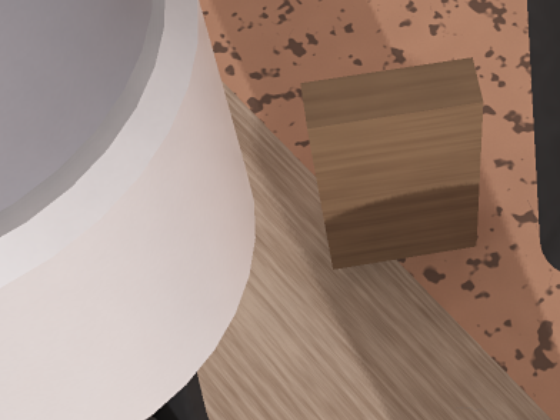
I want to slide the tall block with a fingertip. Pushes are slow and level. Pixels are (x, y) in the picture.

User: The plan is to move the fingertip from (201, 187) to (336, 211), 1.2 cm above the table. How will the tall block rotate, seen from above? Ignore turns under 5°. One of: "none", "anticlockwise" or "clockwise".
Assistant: none
